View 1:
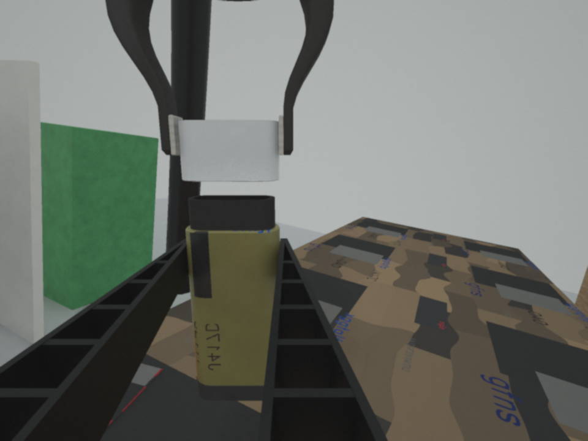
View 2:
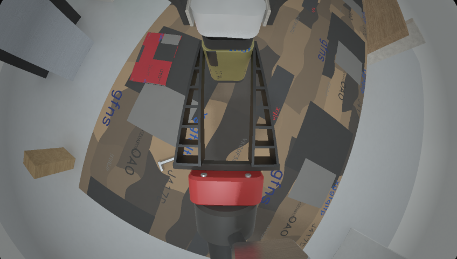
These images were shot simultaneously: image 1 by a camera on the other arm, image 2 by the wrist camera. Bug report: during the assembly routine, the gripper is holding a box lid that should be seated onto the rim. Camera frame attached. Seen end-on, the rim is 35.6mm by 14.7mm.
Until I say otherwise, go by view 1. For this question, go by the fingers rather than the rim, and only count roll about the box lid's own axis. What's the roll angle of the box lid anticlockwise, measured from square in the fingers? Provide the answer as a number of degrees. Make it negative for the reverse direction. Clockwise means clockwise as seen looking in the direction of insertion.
-4.0

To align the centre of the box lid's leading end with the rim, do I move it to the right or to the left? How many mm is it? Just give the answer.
Left, 0.1 mm

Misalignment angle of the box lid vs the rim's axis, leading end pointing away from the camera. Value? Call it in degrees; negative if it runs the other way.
0.0

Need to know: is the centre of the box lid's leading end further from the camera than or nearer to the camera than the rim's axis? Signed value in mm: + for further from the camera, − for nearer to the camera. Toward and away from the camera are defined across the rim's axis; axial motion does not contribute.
-0.1

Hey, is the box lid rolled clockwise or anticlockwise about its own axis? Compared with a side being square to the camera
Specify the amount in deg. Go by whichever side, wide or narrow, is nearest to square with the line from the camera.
Clockwise, 14.0°

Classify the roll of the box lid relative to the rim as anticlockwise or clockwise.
Clockwise
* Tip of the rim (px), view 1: (232, 197)
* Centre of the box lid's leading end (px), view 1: (231, 179)
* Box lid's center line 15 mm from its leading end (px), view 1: (230, 141)
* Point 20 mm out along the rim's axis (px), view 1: (230, 148)
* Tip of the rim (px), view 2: (227, 32)
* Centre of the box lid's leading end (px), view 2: (228, 26)
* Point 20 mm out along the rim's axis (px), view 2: (227, 13)
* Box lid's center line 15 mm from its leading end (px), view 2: (228, 11)
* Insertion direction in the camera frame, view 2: [0.00, 0.00, 1.00]
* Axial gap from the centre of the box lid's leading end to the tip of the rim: 7.5 mm
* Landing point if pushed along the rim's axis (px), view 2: (228, 32)
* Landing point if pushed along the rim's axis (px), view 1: (232, 197)
